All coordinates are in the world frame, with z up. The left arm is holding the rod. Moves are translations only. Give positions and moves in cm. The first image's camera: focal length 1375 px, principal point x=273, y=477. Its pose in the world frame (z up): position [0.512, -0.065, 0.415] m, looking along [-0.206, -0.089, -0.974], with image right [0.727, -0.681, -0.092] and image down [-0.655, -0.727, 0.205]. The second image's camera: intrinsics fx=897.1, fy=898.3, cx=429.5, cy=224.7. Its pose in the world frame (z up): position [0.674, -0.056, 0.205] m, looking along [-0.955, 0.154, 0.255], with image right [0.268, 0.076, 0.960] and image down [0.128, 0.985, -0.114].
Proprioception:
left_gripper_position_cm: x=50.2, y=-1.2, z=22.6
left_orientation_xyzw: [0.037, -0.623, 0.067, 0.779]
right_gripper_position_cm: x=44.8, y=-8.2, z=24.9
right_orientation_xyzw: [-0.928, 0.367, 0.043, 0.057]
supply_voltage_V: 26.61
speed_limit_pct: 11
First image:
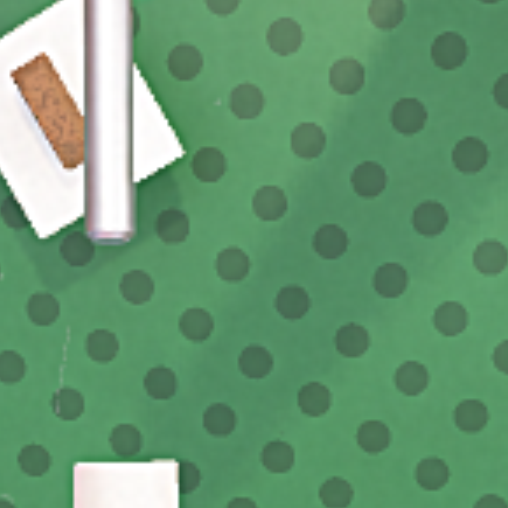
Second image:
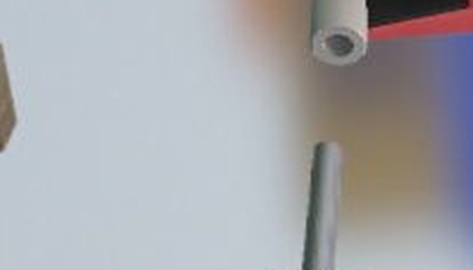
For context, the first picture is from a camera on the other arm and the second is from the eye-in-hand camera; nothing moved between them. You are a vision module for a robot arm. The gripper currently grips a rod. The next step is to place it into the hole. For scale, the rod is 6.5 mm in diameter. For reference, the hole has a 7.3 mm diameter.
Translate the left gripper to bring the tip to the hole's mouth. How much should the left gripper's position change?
x=-1.7, y=-2.2, z=0.7

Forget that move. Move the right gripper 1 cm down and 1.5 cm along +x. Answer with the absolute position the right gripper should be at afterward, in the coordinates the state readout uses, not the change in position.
x=46.3, y=-8.2, z=23.9
